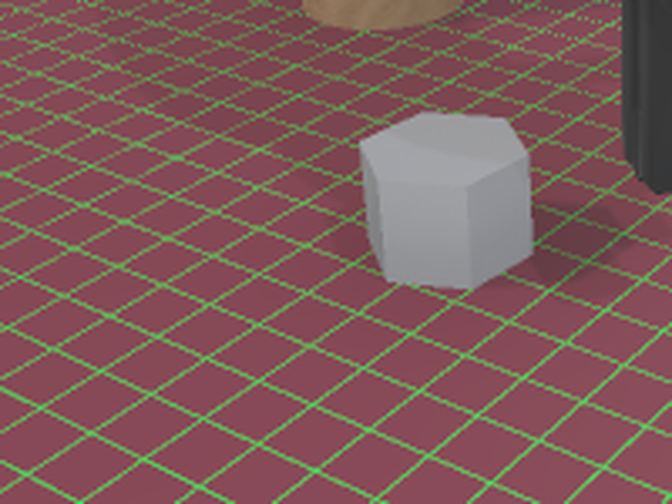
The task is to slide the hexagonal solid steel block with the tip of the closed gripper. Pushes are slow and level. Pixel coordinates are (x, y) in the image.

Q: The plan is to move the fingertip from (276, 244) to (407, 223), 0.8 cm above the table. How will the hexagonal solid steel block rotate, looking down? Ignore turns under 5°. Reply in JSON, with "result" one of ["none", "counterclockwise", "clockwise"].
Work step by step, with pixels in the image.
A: In the image, it goes mostly right.
The center of mass is at (447, 198). Projected to the push's height, it's at (448, 217).
The push's line passes through the center of mass.
Pushing right, through the center of mass, slides it with almost no turn.
Answer: {"result": "none"}
